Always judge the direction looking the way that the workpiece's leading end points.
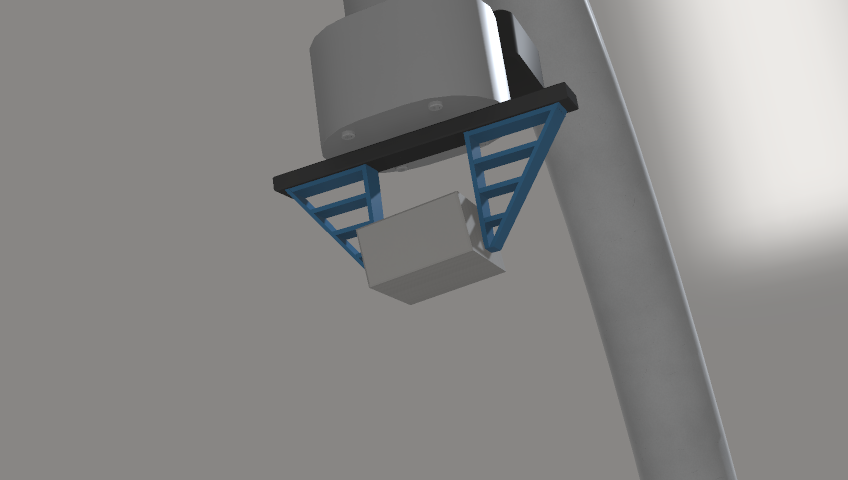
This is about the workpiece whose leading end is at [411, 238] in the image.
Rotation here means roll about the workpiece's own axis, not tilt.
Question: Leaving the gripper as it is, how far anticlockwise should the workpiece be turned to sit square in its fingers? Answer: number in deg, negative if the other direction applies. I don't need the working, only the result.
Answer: +6

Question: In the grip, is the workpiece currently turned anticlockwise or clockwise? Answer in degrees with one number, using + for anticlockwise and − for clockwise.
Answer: -6
